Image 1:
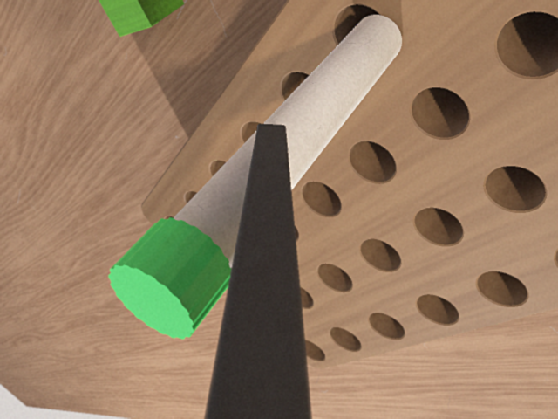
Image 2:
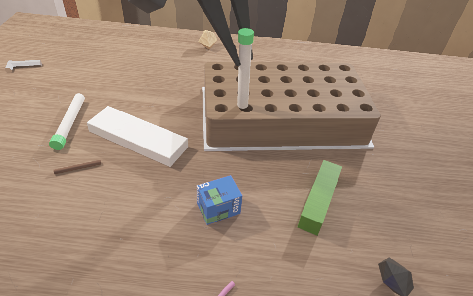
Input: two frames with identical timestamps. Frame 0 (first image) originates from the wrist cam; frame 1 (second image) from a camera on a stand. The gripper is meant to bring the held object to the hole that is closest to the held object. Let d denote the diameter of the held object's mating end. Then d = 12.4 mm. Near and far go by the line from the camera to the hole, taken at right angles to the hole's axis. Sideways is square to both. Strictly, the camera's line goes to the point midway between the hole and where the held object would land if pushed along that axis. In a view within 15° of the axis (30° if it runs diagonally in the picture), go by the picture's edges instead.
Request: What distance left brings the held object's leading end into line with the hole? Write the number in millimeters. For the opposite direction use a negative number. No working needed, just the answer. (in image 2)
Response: -4.3
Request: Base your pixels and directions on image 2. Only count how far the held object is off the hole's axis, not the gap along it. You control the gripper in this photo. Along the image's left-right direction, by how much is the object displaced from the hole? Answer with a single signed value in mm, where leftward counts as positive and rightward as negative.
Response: +4.3 mm
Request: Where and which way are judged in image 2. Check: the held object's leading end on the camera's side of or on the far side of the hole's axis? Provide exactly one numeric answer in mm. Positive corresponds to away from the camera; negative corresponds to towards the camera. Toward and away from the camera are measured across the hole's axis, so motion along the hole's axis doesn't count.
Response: 3.3
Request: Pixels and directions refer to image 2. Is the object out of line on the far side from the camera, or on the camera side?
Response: On the far side from the camera, 3.3 mm.
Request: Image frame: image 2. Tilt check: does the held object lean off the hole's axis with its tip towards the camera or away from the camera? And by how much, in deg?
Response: 0.2° away
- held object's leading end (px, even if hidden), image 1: x=379, y=37
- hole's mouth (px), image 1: x=360, y=34
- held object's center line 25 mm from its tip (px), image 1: x=338, y=84
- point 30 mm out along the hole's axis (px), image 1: x=305, y=94
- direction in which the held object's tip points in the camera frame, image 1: [0.48, -0.62, 0.62]
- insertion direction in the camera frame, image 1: [0.50, -0.63, 0.59]
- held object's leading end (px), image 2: x=242, y=105
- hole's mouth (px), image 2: x=246, y=107
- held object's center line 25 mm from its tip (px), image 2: x=243, y=87
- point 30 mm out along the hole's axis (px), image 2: x=248, y=86
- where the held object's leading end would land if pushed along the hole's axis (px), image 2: x=242, y=105
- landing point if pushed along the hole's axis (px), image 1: x=380, y=36
